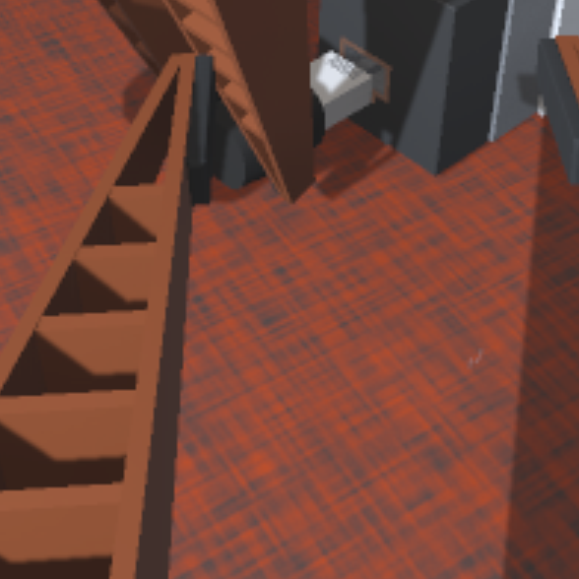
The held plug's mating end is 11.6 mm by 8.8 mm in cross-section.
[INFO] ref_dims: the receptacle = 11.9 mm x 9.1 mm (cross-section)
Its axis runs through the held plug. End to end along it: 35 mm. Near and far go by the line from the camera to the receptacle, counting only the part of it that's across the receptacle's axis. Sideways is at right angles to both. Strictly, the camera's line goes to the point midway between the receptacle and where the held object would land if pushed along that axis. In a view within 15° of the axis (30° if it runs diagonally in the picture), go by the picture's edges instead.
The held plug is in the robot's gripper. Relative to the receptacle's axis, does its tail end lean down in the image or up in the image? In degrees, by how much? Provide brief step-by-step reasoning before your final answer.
Tip at (351, 76)
30 mm back along its center line: (240, 139)
If it were straight, that would be at (239, 139)
The difference has a component of 0.3 px down in the image
At about 5.33 px/mm, that's 0.3 / 5.33 = 0.1 mm
Its tail end leans asin(0.1 / 30) = 0° that way
Final answer: 0°
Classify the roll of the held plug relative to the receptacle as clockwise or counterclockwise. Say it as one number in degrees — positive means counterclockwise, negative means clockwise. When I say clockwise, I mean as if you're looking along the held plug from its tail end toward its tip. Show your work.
Across its tip, its midline runs from (331, 63) to (372, 89)
Matched to the receptacle, that would run from (331, 63) to (372, 89)
So it's rolled about 0°
Final answer: 0
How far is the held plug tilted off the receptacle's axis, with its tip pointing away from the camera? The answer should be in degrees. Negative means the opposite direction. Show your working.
Tip at (351, 76)
30 mm back along its center line: (240, 139)
If it were straight, that would be at (239, 139)
The difference has a component of 0.0 px away from the camera
At about 2.73 px/mm, that's 0.0 / 2.73 = 0.0 mm
Its tail end leans asin(0.0 / 30) = 0° that way
Final answer: 0
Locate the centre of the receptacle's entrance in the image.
(364, 69)
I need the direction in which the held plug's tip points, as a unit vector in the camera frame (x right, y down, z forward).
[0.69, -0.35, 0.63]
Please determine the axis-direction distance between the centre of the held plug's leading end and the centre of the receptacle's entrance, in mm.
3.6 mm
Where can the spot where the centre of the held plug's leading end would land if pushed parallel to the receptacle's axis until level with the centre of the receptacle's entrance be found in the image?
(364, 69)
